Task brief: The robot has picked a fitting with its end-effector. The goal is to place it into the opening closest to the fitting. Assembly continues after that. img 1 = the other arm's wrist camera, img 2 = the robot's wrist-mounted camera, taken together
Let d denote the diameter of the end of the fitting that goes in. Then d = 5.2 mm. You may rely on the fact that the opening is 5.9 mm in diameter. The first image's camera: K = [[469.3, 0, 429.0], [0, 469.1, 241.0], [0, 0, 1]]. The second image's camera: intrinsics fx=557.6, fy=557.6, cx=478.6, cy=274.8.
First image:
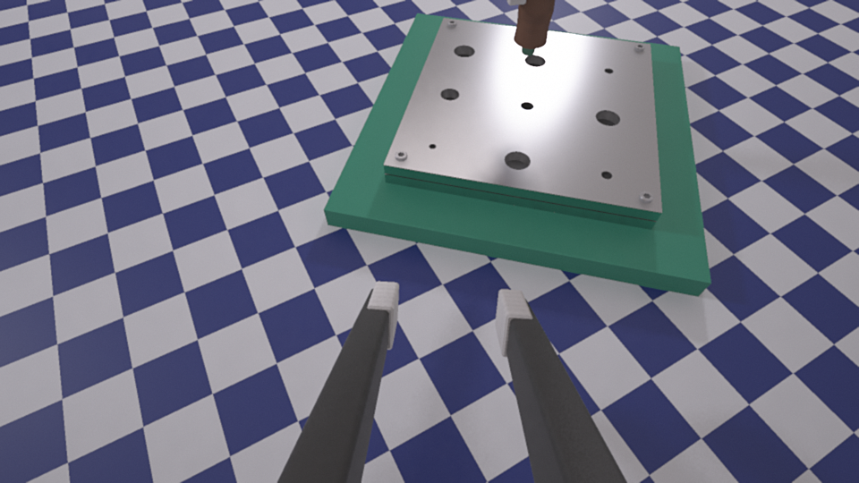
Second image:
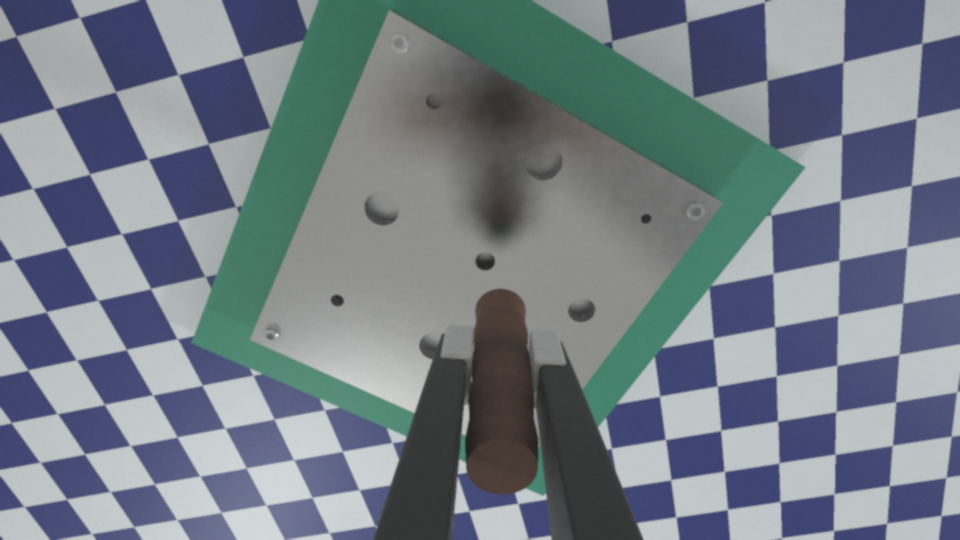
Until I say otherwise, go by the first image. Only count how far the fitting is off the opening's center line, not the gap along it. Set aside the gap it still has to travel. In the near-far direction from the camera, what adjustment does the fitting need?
Move it farther from the camera.
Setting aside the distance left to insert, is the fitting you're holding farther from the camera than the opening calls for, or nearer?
Nearer
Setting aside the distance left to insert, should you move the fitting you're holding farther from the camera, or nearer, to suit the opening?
Farther
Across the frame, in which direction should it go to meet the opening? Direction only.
right
